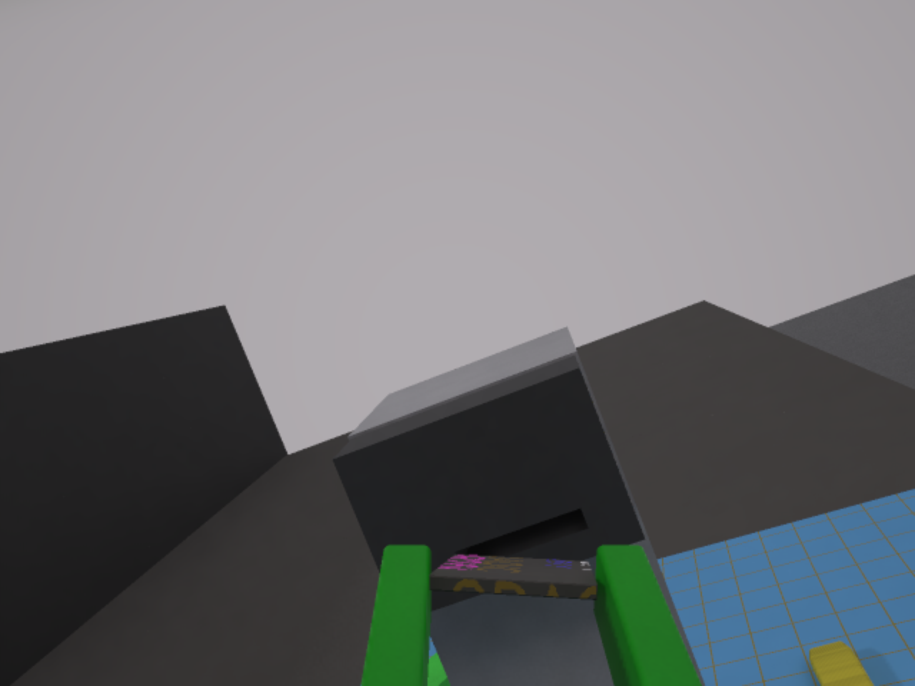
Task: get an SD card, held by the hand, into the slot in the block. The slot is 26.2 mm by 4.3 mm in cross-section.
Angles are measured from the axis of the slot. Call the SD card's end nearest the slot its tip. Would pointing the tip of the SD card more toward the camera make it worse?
No
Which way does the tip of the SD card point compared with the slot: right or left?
Right
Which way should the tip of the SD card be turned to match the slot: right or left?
Left
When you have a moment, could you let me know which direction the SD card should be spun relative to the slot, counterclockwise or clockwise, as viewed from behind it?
Counterclockwise
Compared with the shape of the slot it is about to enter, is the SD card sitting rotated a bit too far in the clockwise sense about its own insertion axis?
Yes
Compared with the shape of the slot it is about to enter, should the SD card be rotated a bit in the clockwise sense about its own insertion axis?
No
